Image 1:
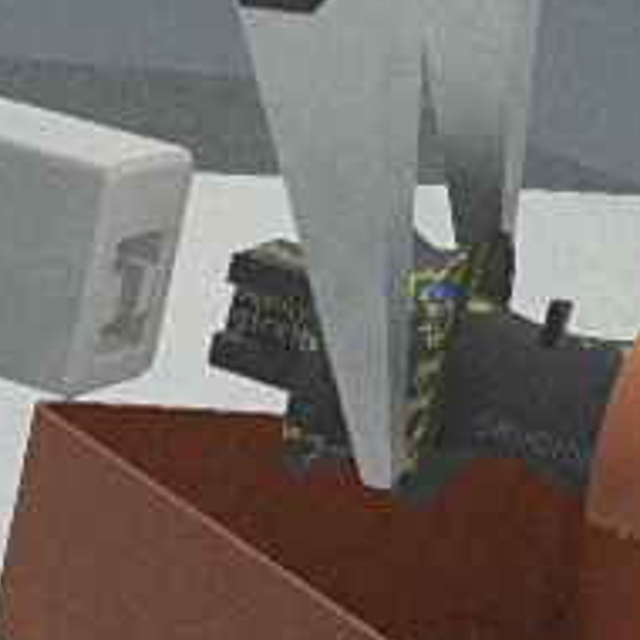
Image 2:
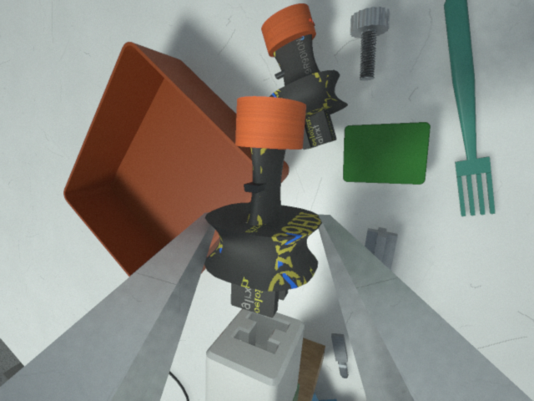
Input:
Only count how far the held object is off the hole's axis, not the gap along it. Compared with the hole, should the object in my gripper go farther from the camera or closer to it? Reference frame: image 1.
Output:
It should go farther from the camera.
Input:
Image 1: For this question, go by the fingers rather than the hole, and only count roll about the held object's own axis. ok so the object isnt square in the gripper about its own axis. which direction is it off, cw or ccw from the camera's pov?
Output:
cw
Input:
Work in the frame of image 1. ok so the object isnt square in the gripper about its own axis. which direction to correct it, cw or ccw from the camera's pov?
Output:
ccw
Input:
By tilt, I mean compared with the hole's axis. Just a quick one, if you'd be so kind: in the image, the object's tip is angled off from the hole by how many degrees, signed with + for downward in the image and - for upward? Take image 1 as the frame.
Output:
-2°
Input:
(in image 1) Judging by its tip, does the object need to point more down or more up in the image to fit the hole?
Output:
down
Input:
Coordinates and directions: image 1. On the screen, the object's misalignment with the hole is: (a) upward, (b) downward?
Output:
(a) upward
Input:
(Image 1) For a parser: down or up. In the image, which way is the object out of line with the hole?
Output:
up
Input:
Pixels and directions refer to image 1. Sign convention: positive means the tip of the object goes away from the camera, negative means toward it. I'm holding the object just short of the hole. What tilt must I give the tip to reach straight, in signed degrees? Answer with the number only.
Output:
2
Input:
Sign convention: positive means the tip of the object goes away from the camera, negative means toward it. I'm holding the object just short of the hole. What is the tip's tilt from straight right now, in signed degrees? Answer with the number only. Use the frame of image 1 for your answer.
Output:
-2
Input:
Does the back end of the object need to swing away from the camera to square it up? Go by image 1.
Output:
No
